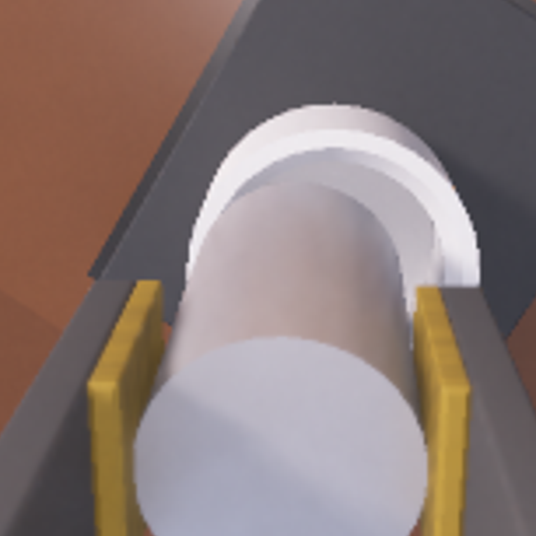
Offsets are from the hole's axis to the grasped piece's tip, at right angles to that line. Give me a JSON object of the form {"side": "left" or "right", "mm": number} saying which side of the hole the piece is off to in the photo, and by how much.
{"side": "left", "mm": 4.4}
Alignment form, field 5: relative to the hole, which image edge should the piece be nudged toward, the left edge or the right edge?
Right edge
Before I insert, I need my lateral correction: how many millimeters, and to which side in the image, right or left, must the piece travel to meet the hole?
4.4 mm, right
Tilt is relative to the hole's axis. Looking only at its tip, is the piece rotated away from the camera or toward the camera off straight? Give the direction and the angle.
Toward the camera, 3°
